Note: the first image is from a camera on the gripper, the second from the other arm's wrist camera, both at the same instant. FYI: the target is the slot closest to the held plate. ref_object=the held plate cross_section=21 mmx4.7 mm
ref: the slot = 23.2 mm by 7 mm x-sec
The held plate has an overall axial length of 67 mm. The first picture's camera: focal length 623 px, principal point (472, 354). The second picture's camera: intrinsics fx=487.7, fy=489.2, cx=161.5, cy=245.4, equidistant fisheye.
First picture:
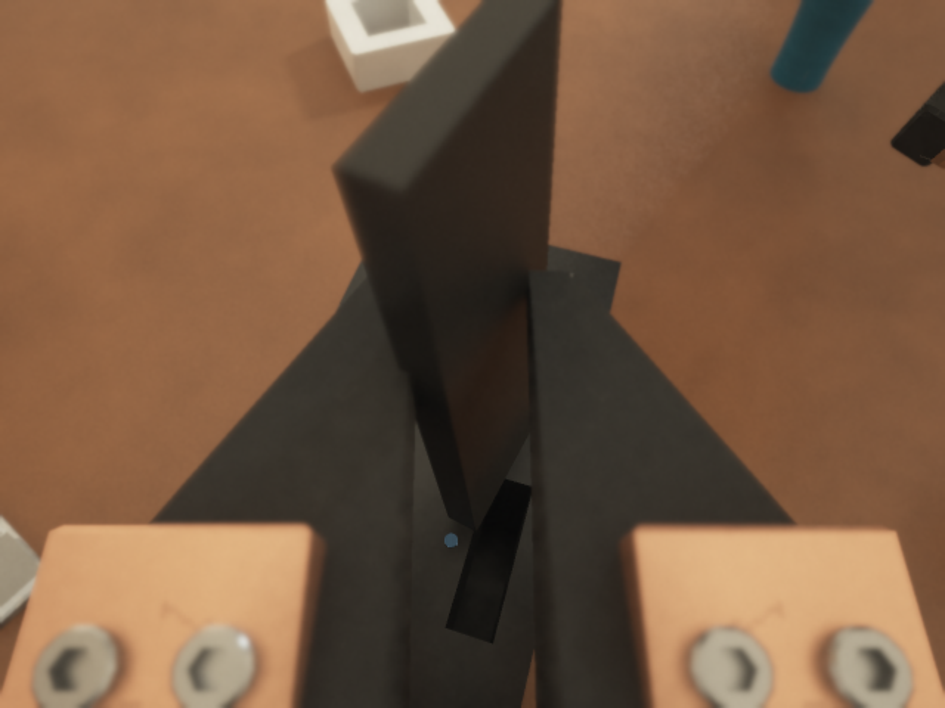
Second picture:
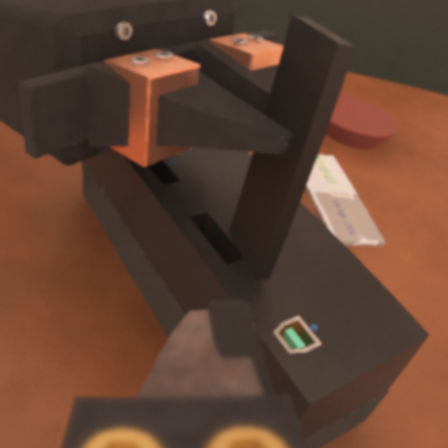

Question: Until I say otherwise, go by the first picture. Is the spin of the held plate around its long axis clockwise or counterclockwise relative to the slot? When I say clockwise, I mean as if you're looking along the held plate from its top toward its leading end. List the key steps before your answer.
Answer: Across its leading end, its midline runs from (482, 458) to (509, 471)
Matched to the slot, that would run from (480, 461) to (510, 468)
So it's rolled about 12° clockwise
=> clockwise

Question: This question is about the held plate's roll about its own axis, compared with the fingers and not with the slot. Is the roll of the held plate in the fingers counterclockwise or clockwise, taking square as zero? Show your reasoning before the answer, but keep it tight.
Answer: Across its leading end, its midline runs from (482, 458) to (509, 471)
Square in the fingers, that would run from (480, 465) to (510, 464)
So it's rolled about 29° clockwise
=> clockwise

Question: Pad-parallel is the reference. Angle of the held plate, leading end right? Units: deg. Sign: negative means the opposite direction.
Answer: +4

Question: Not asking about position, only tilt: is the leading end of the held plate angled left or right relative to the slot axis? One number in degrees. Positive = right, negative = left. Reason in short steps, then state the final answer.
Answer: Leading end at (495, 465)
50 mm back along its center line: (475, 251)
If it were straight, that would be at (525, 260)
The difference has a component of 51.2 px left
At about 11.72 px/mm, that's 51.2 / 11.72 = 4.4 mm
Its top leans asin(4.4 / 50) = 5° that way, so its leading end points right
=> +5

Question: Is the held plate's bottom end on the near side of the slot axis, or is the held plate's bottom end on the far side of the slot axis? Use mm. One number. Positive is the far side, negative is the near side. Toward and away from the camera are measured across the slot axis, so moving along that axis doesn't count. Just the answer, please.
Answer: +12.7

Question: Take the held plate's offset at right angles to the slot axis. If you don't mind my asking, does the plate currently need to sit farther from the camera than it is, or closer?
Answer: closer
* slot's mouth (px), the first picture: (491, 553)
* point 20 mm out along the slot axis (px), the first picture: (499, 515)
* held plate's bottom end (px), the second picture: (248, 254)
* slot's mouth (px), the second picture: (216, 236)
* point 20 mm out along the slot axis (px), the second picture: (227, 183)
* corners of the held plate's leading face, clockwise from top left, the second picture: (228, 232), (242, 231), (269, 279), (254, 280)
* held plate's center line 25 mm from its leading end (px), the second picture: (273, 183)
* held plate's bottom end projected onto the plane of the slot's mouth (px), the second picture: (246, 260)
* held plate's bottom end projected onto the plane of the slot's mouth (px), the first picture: (494, 470)

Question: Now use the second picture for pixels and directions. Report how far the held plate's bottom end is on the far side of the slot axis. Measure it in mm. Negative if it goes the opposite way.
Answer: -7.3

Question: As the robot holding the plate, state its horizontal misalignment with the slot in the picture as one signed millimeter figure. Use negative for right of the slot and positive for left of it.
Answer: -10.5 mm

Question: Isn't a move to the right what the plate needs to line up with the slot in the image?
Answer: No
